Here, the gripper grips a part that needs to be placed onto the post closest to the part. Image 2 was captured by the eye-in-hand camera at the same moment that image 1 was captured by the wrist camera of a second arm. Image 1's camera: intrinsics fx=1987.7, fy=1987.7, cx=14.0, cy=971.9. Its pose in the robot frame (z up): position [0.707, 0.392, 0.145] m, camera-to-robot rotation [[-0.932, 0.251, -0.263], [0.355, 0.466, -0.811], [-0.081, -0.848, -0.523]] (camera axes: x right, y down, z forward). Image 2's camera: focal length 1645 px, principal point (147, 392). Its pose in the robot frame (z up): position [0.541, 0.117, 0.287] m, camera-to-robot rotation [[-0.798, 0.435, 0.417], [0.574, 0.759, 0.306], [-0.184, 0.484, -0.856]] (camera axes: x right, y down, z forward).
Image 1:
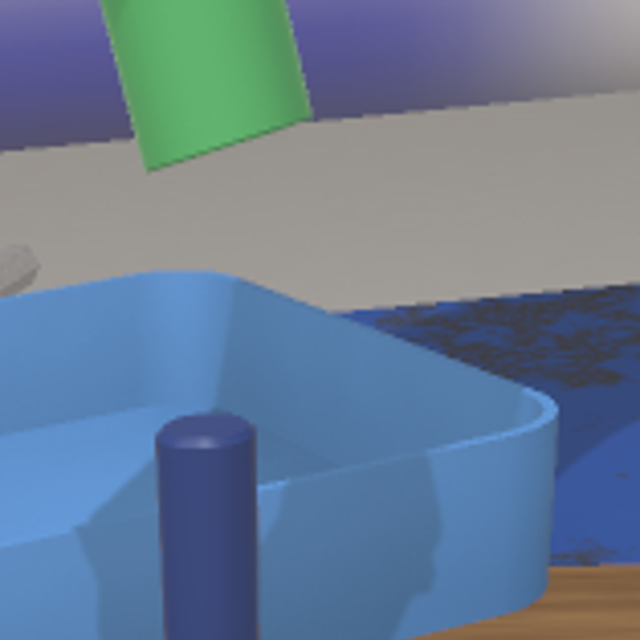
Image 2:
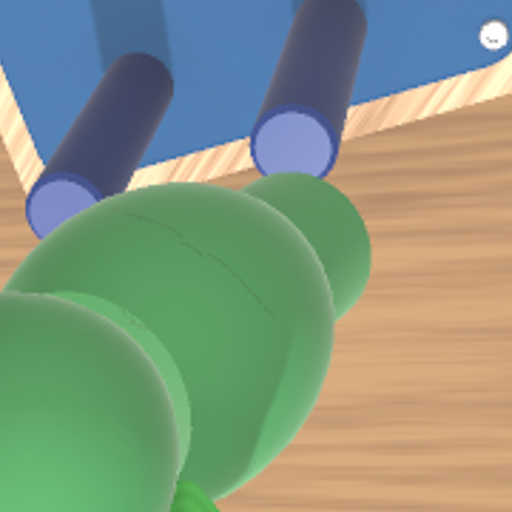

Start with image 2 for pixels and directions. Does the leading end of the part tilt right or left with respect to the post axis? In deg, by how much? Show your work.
Leading end at (295, 250)
50 mm back along its center line: (110, 385)
If it were straight, that would be at (238, 465)
The difference has a component of 145.2 px left
At about 10.48 px/mm, that's 145.2 / 10.48 = 13.9 mm
Its tail end leans asin(13.9 / 50) = 16° that way, so its leading end points right
=> Right, 16 degrees

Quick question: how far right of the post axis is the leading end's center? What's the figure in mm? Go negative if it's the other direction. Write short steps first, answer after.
Leading end at (295, 250), post at (293, 148)
Gap along the axis ≈ 32.0 mm
Pushed straight on, it lands at (319, 155)
Its miss has a component of 27.6 px right
Scale that way ≈ 7.26 px/mm
Offset = 27.6 / 7.26 = 3.8 mm
=> +3.8

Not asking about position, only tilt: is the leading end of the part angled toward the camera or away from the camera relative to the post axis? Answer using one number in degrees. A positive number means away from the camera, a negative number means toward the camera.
+4
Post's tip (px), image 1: (205, 425)
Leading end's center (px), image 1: (228, 146)
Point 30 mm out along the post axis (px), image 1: (197, 165)
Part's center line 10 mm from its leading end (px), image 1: (205, 53)
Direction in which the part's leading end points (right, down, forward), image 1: [0.29, 0.90, 0.33]
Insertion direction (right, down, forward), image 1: [0.08, 0.85, 0.52]
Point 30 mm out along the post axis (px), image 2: (266, 236)
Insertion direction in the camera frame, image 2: [0.18, -0.48, 0.86]
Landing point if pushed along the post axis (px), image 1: (234, 427)

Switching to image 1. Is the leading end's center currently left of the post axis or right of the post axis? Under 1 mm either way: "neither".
Right

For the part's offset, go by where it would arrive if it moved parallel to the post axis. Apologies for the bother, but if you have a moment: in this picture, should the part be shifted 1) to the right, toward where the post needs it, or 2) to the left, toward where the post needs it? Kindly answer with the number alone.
2
